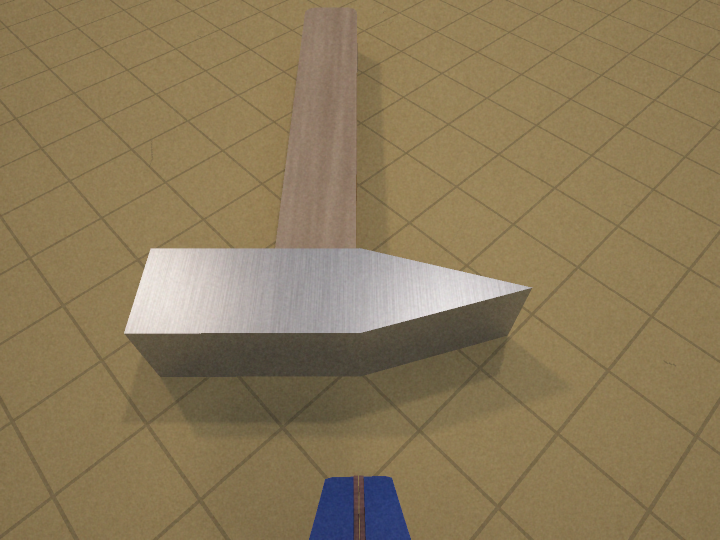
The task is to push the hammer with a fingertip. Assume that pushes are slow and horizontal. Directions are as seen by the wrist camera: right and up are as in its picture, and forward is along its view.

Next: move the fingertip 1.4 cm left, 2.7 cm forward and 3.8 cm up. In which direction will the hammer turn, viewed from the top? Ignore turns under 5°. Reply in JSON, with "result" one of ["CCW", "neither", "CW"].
{"result": "neither"}

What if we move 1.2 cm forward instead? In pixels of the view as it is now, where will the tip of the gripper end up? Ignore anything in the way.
[358, 461]

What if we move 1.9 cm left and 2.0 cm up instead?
[274, 396]
